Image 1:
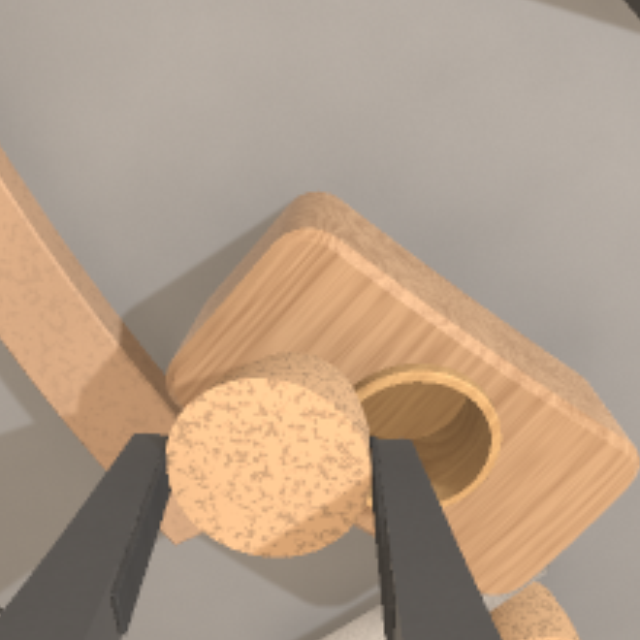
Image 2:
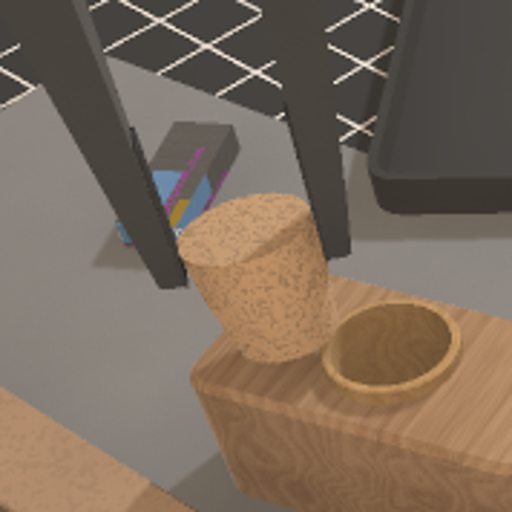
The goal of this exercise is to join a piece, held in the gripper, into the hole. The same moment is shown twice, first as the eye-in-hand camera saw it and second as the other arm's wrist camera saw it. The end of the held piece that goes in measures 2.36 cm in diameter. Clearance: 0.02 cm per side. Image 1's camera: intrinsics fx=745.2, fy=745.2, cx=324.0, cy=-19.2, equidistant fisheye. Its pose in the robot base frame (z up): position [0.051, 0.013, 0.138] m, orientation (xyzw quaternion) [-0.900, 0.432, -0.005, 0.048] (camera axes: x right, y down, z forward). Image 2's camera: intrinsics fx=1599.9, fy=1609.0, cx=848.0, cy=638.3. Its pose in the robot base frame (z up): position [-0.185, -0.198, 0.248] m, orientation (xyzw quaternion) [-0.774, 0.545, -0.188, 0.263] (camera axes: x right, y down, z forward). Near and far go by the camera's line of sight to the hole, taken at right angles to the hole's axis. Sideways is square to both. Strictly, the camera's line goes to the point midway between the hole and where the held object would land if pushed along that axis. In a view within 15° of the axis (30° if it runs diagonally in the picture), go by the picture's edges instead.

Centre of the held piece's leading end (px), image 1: [294, 413]
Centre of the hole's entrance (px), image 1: [414, 447]
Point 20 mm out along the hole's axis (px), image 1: [425, 520]
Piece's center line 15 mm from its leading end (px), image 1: [277, 448]
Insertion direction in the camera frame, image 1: [0.03, 0.09, 1.00]
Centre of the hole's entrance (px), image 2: [389, 343]
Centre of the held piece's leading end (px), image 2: [289, 333]
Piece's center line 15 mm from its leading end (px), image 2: [260, 266]
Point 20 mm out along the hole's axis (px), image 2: [366, 262]
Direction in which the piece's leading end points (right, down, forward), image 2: [0.12, 0.70, 0.71]
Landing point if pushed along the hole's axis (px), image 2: [291, 340]
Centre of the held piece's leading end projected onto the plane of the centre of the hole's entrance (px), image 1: [295, 408]
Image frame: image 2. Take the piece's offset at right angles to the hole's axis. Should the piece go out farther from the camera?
No
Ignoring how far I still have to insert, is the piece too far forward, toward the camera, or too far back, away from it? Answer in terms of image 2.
It's too far back.
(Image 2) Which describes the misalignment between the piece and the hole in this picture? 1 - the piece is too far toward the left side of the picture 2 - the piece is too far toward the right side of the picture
1
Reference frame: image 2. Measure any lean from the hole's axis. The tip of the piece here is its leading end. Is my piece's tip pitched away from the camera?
No.
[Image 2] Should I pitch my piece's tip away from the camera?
Yes.
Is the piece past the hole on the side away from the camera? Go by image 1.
No
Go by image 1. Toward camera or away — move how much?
8 mm away from the camera.
